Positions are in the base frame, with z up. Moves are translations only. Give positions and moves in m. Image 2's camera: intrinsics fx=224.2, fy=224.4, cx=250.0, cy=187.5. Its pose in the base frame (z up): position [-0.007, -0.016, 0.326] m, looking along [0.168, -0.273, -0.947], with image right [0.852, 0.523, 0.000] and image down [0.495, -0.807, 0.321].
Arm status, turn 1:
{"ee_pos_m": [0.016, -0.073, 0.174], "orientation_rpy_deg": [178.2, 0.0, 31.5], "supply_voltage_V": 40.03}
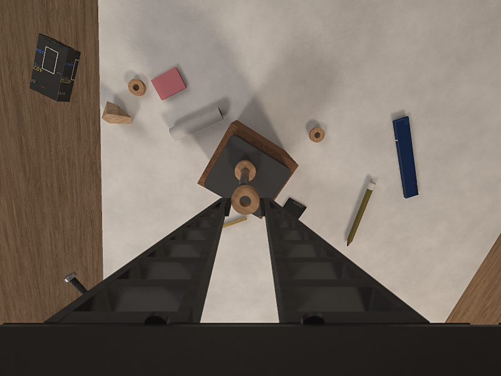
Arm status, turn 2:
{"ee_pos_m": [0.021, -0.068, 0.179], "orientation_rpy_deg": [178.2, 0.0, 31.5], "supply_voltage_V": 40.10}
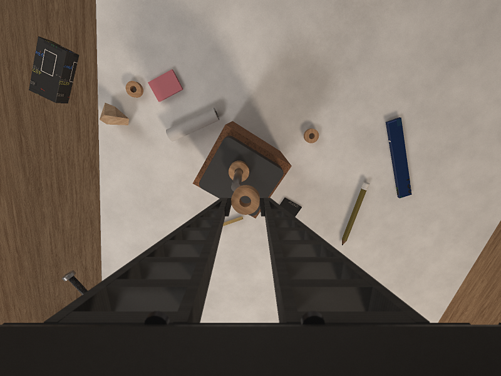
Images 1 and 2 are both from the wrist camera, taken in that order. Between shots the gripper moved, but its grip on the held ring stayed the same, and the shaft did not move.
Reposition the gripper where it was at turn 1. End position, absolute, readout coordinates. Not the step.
[0.016, -0.073, 0.174]
